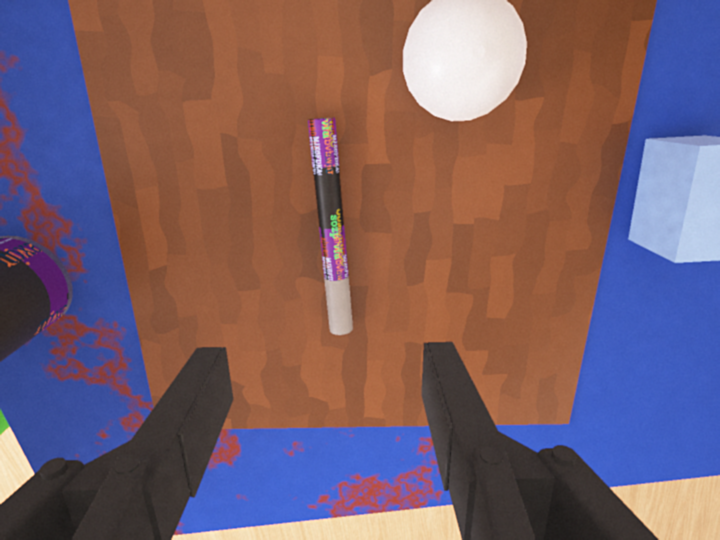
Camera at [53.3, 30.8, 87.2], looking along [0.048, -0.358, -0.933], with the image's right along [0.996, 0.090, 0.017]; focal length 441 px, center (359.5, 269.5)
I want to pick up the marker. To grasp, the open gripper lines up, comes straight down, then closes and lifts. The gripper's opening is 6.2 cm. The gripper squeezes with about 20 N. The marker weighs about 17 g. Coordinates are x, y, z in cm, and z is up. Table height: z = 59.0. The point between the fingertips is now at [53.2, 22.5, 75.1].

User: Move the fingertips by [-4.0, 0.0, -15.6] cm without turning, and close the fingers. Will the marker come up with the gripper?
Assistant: No.

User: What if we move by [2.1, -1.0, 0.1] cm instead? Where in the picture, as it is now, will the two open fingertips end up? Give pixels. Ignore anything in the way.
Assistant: [294, 405] and [480, 401]

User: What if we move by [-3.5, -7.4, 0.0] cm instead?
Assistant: [139, 532] and [303, 528]

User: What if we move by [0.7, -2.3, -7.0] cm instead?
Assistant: [282, 330] and [408, 327]

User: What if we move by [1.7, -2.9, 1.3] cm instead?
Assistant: [273, 478] and [466, 473]

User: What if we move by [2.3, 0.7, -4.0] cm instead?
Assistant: [312, 305] and [465, 302]

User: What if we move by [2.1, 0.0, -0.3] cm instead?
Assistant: [296, 373] and [483, 369]

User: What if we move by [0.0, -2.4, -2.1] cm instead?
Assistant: [244, 395] and [405, 392]

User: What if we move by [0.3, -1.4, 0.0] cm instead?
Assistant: [241, 409] and [426, 405]
